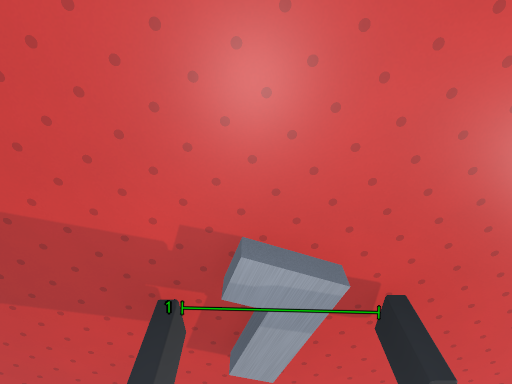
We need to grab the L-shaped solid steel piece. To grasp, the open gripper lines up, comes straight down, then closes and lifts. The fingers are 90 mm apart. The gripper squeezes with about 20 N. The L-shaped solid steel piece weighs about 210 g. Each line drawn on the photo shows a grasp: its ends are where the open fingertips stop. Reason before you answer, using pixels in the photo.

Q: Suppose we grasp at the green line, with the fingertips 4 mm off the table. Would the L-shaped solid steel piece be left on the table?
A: Open fingertips: (182, 307) and (378, 312)
Way in: clear.
The fingers overlap it by 7 mm from their tips.
Width at the pads: 31 mm
Once gripped, the pads press on it about 15° from head-on.
Weight: about 210 g
Center of mass: (275, 315), 5 mm horizontally from the middle of where it's gripped
The pads can hold that.
Answer: No
